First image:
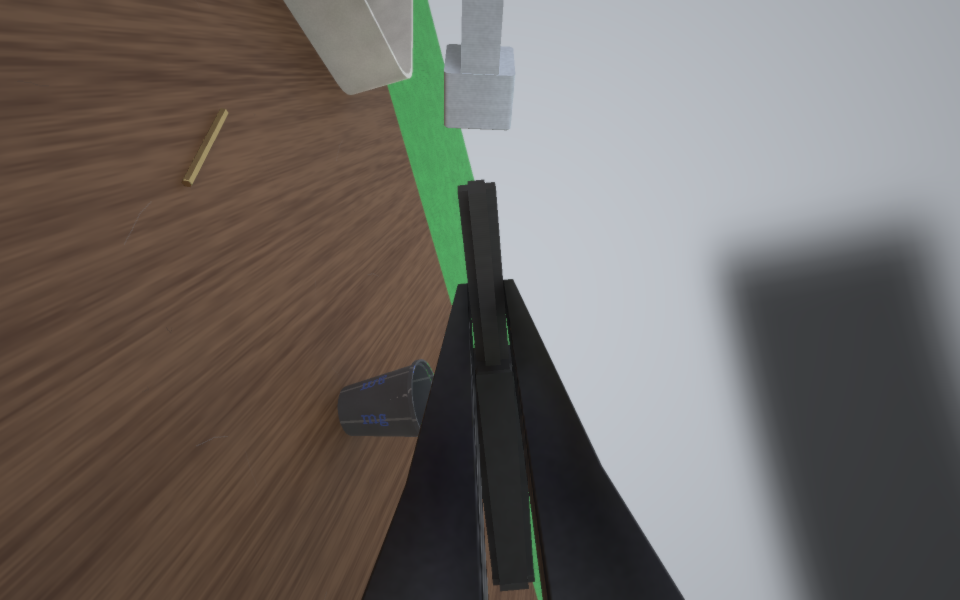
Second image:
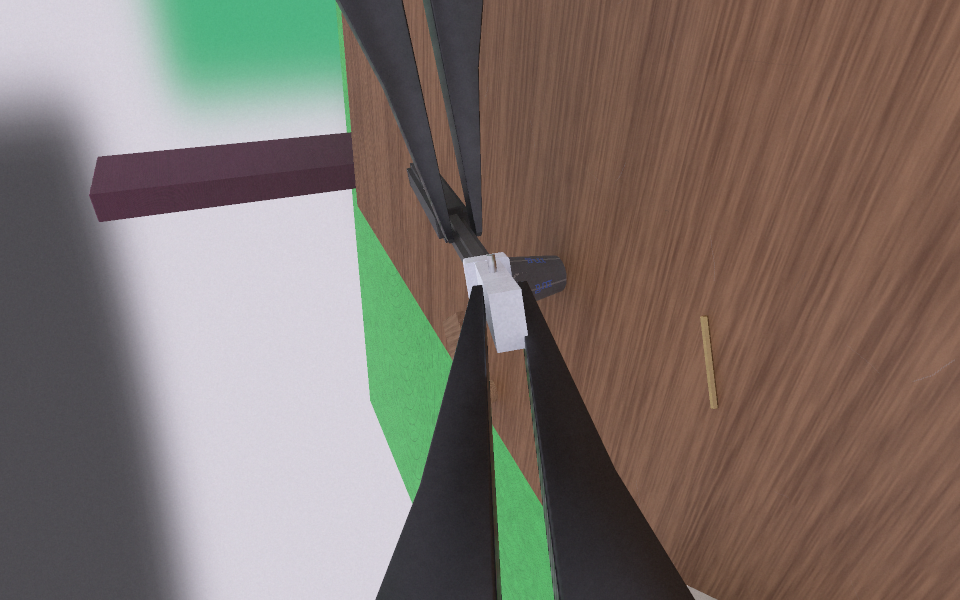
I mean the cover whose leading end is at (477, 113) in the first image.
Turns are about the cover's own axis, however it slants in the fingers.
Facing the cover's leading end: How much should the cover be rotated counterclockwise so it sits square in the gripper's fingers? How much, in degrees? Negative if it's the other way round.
4
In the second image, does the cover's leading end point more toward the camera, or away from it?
Away
